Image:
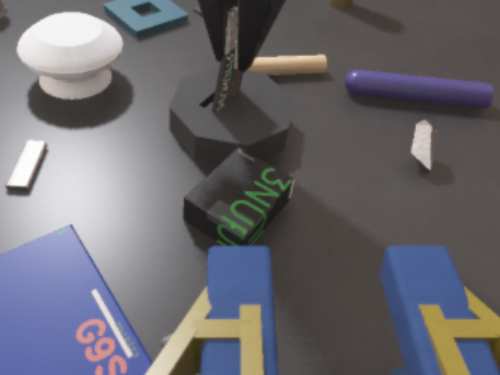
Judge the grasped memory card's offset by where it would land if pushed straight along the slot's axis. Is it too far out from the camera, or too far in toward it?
Too far in toward the camera, 5 mm.

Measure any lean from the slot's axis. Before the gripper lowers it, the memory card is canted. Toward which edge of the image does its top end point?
Right

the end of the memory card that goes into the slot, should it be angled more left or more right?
right

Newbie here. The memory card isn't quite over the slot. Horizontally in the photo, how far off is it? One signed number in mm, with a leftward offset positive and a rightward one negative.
-5 mm
